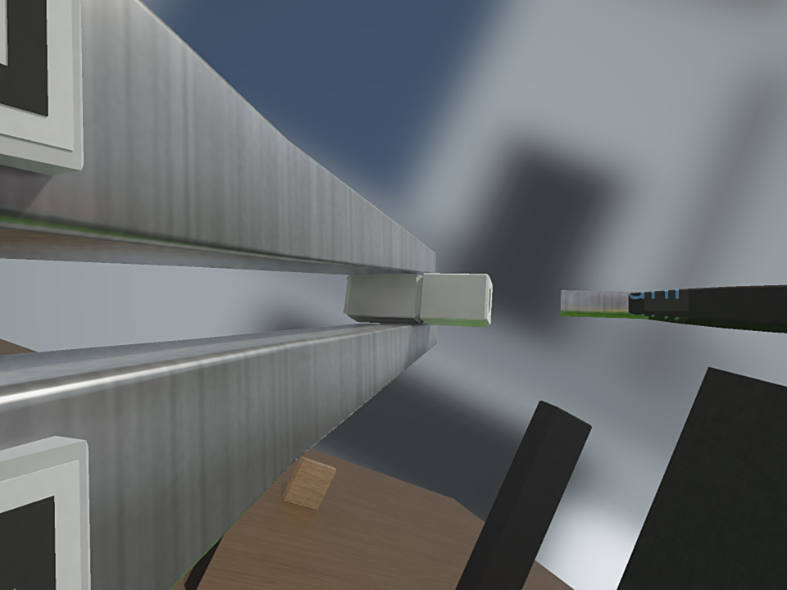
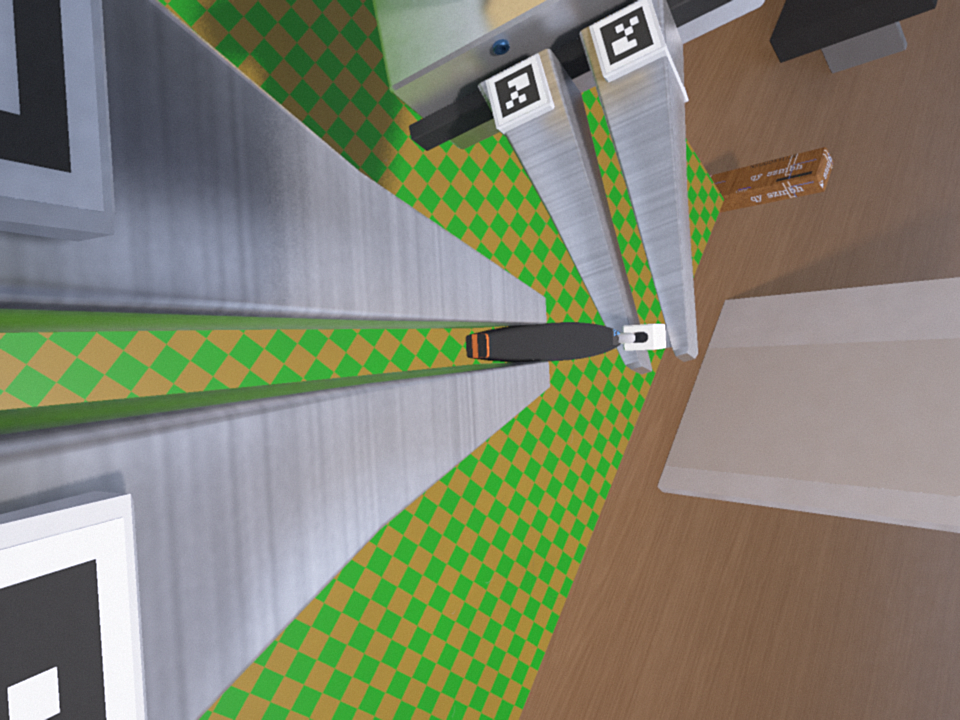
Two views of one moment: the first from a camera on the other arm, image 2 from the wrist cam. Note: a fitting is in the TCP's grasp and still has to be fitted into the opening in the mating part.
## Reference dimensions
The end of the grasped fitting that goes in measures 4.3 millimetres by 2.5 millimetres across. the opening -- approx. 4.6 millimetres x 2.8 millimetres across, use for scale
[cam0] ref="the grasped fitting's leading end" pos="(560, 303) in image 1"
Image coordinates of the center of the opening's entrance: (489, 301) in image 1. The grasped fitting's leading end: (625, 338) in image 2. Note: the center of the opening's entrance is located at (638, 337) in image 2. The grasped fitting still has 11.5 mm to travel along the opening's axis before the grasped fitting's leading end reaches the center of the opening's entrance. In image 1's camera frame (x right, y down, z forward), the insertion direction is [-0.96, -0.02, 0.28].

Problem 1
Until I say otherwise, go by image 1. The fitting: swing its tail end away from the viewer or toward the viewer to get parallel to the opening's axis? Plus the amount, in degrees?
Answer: 0°
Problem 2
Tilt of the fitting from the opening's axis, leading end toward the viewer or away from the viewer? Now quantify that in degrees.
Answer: 0°
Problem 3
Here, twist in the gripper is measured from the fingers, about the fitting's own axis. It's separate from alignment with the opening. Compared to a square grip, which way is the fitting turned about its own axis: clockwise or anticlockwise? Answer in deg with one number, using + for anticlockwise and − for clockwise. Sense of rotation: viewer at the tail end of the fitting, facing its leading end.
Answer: 0
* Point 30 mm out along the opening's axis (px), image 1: (686, 306)
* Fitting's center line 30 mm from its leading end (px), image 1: (771, 308)
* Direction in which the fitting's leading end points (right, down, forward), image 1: [-0.96, -0.02, 0.28]
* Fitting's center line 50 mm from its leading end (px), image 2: (542, 342)
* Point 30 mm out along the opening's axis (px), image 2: (601, 339)
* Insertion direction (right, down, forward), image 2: [0.46, -0.04, 0.89]
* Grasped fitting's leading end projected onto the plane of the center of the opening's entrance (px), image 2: (638, 337)
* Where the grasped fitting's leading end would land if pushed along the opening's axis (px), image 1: (489, 301)
